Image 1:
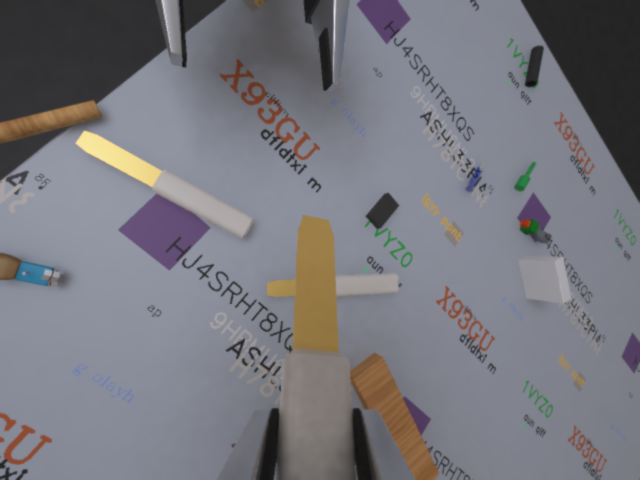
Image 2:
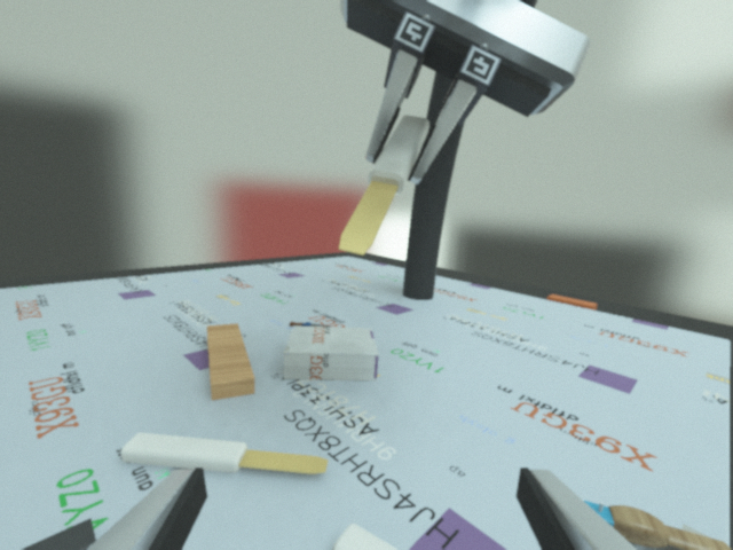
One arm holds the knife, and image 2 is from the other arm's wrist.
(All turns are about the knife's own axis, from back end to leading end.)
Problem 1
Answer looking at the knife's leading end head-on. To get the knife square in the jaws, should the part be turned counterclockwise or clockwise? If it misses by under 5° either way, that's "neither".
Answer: Clockwise
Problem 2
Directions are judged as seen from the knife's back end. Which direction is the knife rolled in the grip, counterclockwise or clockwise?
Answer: Clockwise
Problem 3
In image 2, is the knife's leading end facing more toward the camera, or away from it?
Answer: Toward
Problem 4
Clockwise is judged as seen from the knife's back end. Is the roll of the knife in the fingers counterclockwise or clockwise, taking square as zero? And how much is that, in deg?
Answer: Clockwise, 16.6°
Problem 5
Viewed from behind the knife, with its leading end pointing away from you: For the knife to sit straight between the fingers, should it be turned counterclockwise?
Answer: Yes
